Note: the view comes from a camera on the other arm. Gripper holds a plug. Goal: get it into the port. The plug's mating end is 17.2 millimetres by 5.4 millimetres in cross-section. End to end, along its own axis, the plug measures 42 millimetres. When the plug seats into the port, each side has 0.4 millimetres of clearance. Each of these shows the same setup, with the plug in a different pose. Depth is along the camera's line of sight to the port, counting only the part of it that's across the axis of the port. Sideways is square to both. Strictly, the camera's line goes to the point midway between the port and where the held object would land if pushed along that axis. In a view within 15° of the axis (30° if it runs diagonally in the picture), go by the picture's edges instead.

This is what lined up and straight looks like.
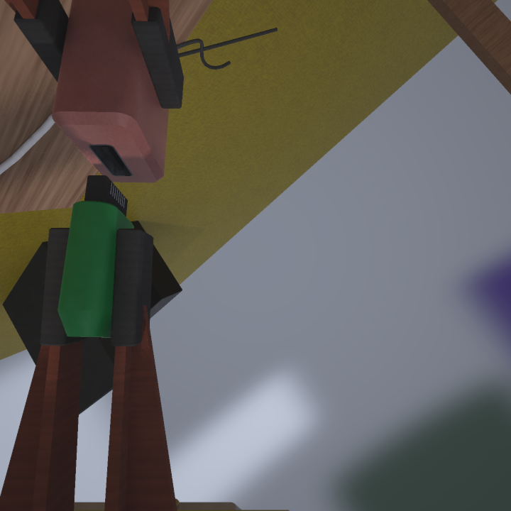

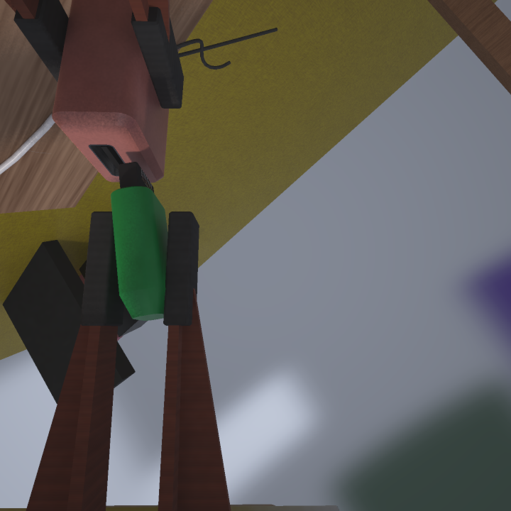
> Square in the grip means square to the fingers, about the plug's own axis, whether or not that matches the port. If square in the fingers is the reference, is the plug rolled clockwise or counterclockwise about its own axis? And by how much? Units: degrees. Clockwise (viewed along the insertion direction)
0°

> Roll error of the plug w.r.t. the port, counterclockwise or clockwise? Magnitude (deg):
1° counterclockwise

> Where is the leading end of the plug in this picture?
(137, 176)

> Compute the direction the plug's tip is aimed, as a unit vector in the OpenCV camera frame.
[-0.18, -0.96, 0.23]

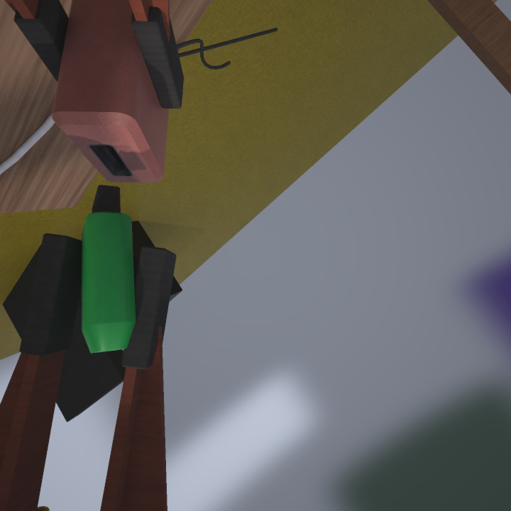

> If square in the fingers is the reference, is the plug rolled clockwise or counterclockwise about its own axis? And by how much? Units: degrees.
28° clockwise

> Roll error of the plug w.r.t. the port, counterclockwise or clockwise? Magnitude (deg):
28° clockwise

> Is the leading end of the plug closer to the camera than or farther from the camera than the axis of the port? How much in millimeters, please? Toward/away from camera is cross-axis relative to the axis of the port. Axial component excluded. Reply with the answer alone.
1.5 mm closer

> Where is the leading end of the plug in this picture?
(105, 198)

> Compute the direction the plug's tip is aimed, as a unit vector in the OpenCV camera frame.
[-0.12, -0.96, 0.24]

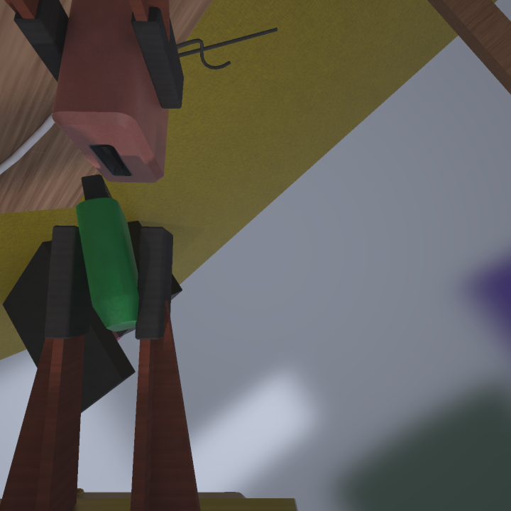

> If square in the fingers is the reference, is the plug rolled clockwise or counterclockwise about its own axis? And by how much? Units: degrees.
9° clockwise

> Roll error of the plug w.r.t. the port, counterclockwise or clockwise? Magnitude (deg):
9° clockwise

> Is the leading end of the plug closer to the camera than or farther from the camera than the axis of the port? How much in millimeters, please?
4.9 mm farther

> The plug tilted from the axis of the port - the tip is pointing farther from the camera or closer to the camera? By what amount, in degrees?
7° farther

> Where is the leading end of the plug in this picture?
(98, 189)

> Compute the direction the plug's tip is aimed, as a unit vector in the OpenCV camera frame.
[-0.28, -0.93, 0.24]

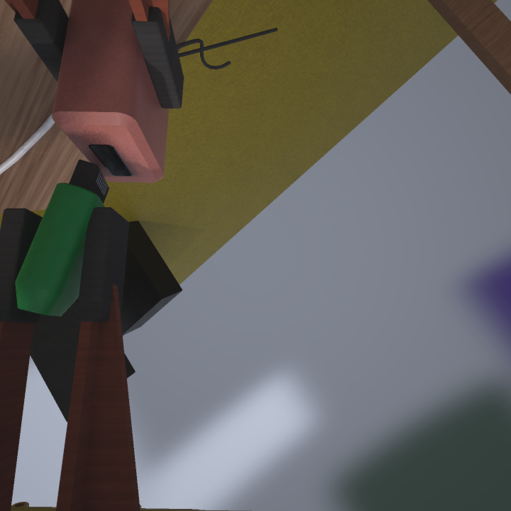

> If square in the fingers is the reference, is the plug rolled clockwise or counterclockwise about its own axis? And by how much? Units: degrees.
14° clockwise

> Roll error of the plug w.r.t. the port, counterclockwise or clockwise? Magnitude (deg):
11° clockwise

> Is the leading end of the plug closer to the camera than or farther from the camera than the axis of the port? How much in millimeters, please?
3.6 mm farther

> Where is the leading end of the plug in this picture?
(95, 174)

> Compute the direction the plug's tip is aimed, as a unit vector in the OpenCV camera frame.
[0.24, -0.94, 0.25]
